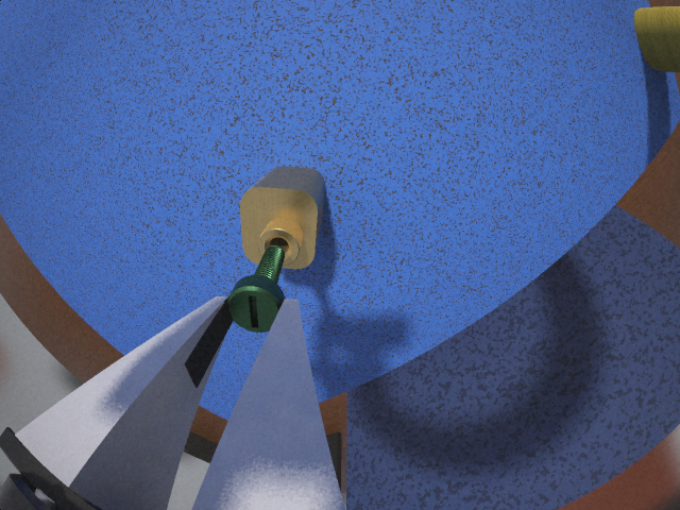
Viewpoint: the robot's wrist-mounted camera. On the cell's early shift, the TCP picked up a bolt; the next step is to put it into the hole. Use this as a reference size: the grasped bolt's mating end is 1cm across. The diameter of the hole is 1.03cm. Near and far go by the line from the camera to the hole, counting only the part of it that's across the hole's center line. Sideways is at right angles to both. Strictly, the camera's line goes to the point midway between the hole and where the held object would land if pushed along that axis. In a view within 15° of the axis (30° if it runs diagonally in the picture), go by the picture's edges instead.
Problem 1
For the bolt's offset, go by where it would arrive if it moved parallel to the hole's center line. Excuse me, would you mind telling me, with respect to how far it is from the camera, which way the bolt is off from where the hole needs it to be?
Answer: Too near the camera
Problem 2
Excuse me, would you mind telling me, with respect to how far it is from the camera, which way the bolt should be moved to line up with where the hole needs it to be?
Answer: Farther from the camera
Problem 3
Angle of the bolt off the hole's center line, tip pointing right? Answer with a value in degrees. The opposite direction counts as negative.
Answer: -1
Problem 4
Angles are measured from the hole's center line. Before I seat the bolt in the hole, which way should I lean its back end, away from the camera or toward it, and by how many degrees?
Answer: Away from the camera, by 7 degrees.
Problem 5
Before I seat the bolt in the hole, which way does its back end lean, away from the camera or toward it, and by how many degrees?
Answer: Toward the camera, by 7 degrees.
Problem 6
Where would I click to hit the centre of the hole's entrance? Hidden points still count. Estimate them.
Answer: (278, 248)
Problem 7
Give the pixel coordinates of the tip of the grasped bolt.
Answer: (274, 254)
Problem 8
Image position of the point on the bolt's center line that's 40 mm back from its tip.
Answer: (256, 304)
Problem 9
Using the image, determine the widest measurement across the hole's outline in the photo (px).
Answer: 21 px
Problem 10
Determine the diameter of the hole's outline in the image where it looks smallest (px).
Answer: 17 px
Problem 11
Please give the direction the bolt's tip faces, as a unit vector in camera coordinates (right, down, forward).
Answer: [-0.06, -0.42, 0.91]
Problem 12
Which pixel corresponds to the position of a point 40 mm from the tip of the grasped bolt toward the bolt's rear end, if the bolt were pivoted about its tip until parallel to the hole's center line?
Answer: (250, 312)
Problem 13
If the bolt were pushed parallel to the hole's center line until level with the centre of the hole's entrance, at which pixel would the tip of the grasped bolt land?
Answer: (278, 246)
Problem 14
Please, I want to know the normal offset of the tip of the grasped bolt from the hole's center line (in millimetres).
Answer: 1 mm
